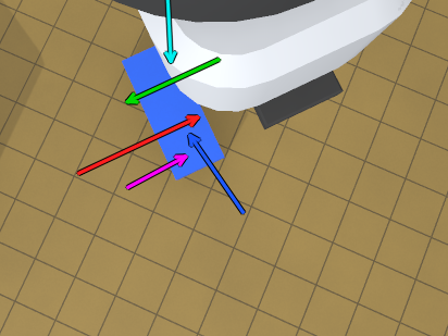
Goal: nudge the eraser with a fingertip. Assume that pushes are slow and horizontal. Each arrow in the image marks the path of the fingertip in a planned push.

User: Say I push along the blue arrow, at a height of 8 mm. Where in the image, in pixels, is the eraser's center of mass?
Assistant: (173, 110)

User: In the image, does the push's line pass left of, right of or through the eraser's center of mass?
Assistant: Through it

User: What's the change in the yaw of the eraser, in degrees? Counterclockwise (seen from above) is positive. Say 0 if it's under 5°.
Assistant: 0
